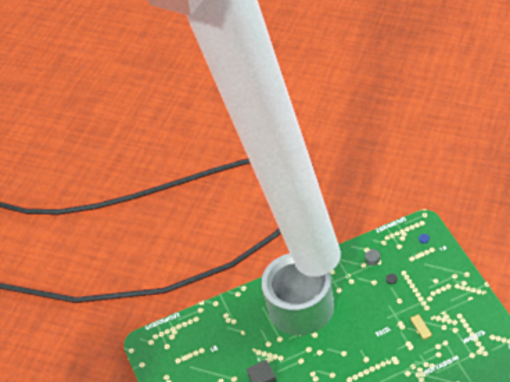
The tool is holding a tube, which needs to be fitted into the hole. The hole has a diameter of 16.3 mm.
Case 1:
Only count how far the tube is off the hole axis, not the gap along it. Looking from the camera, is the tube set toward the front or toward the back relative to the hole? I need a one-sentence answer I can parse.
It is set toward the back.

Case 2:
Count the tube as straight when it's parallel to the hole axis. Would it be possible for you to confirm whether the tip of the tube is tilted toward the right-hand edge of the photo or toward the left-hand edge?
It is tilted toward the right-hand edge.

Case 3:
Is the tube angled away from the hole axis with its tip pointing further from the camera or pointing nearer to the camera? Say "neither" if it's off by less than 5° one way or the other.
neither
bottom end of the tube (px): (317, 256)
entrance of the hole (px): (296, 280)
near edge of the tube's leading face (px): (320, 275)
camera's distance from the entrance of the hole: 26.1 cm
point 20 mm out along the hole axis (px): (289, 243)
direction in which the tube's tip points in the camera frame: [0.12, 0.45, 0.89]
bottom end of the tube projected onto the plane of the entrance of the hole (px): (317, 258)
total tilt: 8°
